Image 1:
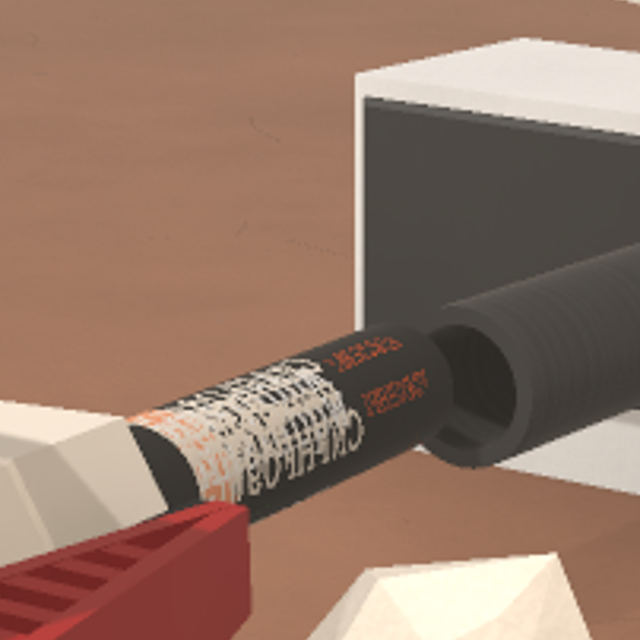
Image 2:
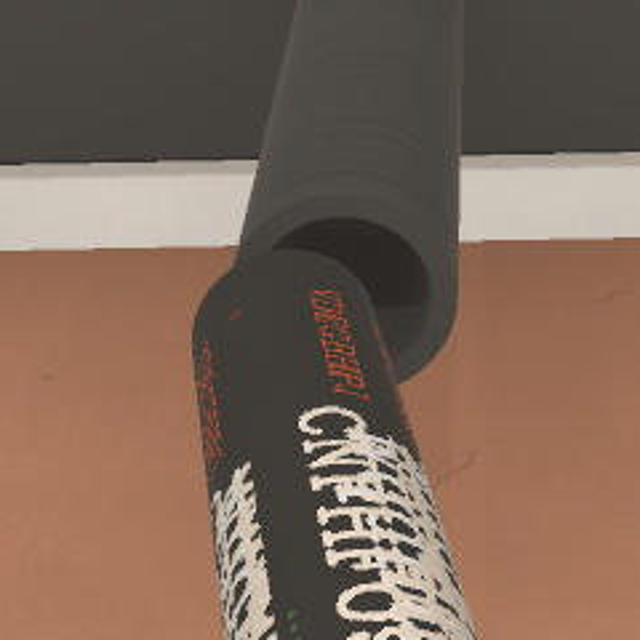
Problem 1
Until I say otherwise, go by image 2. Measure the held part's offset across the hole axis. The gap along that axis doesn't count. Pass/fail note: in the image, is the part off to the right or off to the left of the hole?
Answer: Off to the left
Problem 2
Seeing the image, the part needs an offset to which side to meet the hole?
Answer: The right
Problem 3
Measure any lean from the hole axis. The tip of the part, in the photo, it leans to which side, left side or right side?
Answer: left
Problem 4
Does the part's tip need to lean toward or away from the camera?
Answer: It needs to lean toward the camera.
